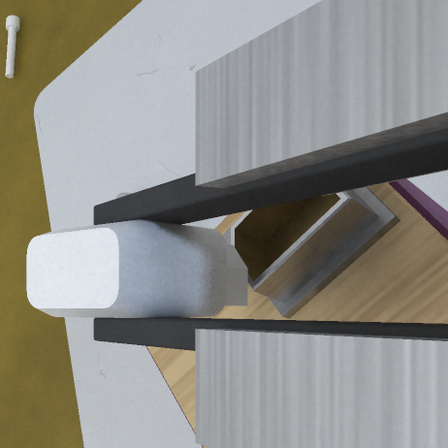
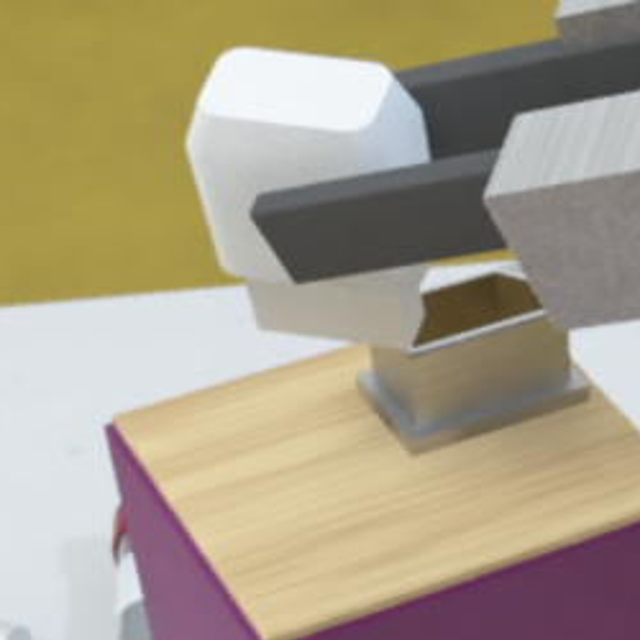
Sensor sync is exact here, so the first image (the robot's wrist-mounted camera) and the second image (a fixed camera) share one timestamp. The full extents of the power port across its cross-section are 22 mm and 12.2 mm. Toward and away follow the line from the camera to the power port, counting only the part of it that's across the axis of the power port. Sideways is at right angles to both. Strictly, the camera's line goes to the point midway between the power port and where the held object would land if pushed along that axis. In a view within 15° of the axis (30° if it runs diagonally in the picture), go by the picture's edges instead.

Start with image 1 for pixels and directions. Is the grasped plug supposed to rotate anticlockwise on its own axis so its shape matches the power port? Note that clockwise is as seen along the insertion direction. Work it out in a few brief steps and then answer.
Across its leading end, its midline runs from (201, 247) to (201, 305)
Matched to the power port, that would run from (186, 256) to (218, 297)
So it's rolled about 43° clockwise
Answer: Yes

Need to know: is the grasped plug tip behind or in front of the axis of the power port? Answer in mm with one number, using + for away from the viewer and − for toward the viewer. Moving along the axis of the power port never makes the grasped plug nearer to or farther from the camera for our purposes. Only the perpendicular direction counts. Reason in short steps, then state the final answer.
Image 1: leading end at (201, 276), power port at (278, 220)
Image 2: leading end at (347, 311), power port at (466, 306)
Let g be the gap along the axis, d the offset away from image 1's camera, and s the offset downward in image 1
s ≈ 16.0 mm
In image 1 it looks 7.1 mm out along the axis: 0.58 g + 0.81 d - 0.08 s = 7.1
In image 2 it looks 0.1 mm out along the axis: 0.85 g + 0.36 d - 0.39 s = 0.1
Solving: g = 4.4 mm, d = 7.2 mm
Answer: 7.2

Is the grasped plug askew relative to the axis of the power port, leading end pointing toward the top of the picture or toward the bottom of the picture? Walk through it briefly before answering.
Leading end at (201, 276)
30 mm back along its center line: (96, 271)
If it were straight, that would be at (99, 237)
The difference has a component of 31.3 px toward the bottom of the picture
At about 5.77 px/mm, that's 31.3 / 5.77 = 5.4 mm
Its tail end leans asin(5.4 / 30) = 10° that way, so its leading end points toward the top of the picture
Answer: Up
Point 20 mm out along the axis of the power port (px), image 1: (219, 188)
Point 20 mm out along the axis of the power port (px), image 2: (455, 176)
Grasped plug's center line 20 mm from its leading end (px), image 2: (319, 195)
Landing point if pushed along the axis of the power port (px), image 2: (350, 338)
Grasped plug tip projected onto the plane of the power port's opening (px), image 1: (214, 281)

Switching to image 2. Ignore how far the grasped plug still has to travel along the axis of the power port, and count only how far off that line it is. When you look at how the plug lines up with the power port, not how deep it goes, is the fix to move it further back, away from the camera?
Yes

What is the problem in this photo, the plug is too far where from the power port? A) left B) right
A
